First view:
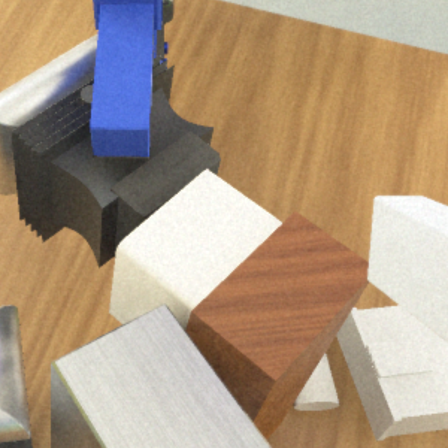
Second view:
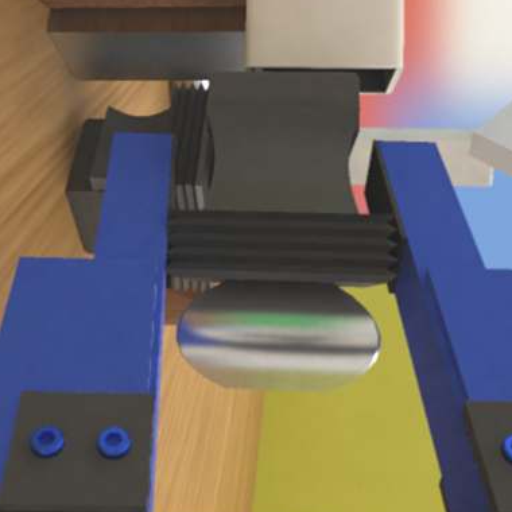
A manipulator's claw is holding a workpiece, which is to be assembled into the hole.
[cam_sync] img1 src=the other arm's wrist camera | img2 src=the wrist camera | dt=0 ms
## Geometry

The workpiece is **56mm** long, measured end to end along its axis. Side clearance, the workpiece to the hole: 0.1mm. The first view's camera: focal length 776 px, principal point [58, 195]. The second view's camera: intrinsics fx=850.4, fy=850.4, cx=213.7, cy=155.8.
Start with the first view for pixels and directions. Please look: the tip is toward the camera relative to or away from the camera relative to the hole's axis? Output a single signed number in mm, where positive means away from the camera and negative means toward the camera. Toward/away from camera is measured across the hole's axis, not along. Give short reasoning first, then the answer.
The first view: tip at [178, 218], hole at [157, 243]
The second view: tip at [284, 89], hole at [322, 81]
Let g be the gap along the axis, d the offset away from the first view's camera, and s the offset downward in the first view
s ≈ -7.8 mm
In the first view it looks -0.1 mm out along the axis: 0.95 g - 0.3 d - 0.01 s = -0.1
In the second view it looks -7.4 mm across the axis (right is positive): -0.85 d - 0.52 s = -7.4
Solving: g = 4.1 mm, d = 13.5 mm
So: 13.5

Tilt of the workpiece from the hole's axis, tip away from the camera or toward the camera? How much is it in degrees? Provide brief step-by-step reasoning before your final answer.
Tip at [178, 218]
50 mm back along its center line: [49, 107]
If it were straight, that would be at [40, 113]
The difference has a component of 3.2 px away from the camera
At about 1.81 px/mm, that's 3.2 / 1.81 = 1.8 mm
Its rear end leans asin(1.8 / 50) = 2° that way, so its tip points toward the camera
So: 2° toward

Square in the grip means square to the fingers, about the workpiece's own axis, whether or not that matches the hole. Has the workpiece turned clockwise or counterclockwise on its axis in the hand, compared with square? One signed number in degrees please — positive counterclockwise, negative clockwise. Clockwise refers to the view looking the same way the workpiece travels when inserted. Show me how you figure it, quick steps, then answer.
Across its tip, its midline runs from [140, 247] to [213, 191]
Square in the fingers, that would run from [140, 250] to [213, 187]
So it's rolled about 7° counterclockwise
So: 7

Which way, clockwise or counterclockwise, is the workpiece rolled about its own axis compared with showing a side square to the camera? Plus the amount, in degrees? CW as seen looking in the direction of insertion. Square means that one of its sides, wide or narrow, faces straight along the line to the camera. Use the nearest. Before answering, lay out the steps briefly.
Across its tip, its midline runs from [140, 247] to [213, 191]
Square to the camera, that would run from [144, 257] to [212, 179]
So it's rolled about 30° counterclockwise
So: 30° counterclockwise

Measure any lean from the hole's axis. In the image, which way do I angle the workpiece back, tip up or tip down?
Tip up

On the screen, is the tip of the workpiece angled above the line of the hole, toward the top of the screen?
No
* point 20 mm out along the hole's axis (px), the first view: [95, 194]
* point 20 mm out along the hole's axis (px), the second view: [321, 176]
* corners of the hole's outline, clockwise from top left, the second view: [253, 68], [394, 68], [383, 93], [262, 92]
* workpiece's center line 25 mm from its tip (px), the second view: [281, 216]
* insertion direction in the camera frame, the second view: [0.03, -0.99, 0.10]
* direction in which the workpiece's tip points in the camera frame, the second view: [0.03, -0.99, 0.16]
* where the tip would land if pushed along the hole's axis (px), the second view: [284, 68]
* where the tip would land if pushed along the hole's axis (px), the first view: [190, 228]

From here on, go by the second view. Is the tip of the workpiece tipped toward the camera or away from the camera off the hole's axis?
away

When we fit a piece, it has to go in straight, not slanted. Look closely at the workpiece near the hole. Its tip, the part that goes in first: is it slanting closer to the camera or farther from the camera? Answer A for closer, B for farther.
B

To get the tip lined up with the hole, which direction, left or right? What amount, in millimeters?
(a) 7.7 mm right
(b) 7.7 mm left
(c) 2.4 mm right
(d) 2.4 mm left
a

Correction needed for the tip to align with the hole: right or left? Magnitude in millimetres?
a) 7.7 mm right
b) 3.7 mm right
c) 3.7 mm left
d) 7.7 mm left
a
